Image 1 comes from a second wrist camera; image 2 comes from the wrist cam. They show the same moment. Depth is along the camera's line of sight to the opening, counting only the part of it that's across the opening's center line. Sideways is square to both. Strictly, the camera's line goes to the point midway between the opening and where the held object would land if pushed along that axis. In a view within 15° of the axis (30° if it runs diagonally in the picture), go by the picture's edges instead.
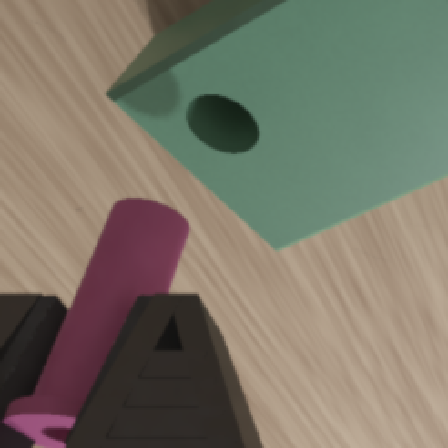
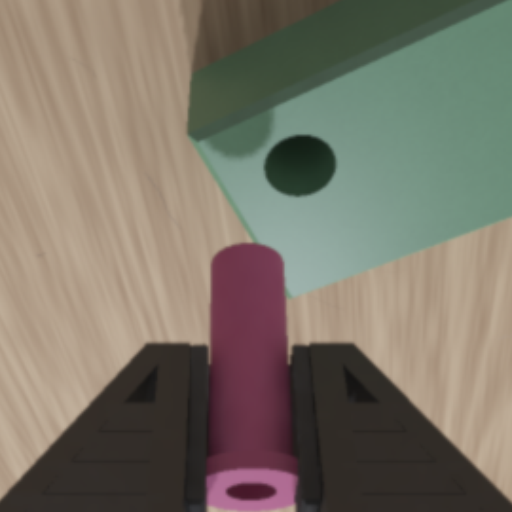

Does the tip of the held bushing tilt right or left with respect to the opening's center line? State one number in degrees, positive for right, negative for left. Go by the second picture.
1
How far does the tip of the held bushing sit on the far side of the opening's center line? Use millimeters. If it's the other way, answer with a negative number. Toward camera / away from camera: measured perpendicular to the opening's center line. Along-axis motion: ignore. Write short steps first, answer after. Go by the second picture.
The second picture: tip at [247, 265], opening at [300, 166]
The first picture: tip at [151, 219], opening at [222, 124]
Let g be the gap along the axis, d the offset away from the second picture's camera, and s the offset to the right in the second picture
s ≈ -7.6 mm
In the second picture it looks 11.1 mm out along the axis: 0.55 g + 0.83 d + 0.06 s = 11.1
In the first picture it looks -1.4 mm across the axis (right is positive): 0.72 d + 0.69 s = -1.4
Solving: g = 13.0 mm, d = 5.3 mm
Answer: 5.3
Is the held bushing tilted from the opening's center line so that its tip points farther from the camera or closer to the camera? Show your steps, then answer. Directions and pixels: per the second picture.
If it were straight, the held bushing would be seen about 40° from end-on
It's seen about 53° from end-on
Its tail end leans 53 - 40 = 13° farther from the camera, so its tip points closer to the camera
Answer: closer
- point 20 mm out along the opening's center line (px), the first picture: [165, 218]
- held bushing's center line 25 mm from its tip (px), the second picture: [250, 450]
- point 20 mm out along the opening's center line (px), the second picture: [311, 264]
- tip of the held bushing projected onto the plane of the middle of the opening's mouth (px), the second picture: [245, 204]
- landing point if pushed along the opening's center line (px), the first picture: [188, 161]
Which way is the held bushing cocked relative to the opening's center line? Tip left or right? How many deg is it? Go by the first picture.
left, 8°
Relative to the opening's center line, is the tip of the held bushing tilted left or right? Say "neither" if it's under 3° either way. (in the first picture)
left
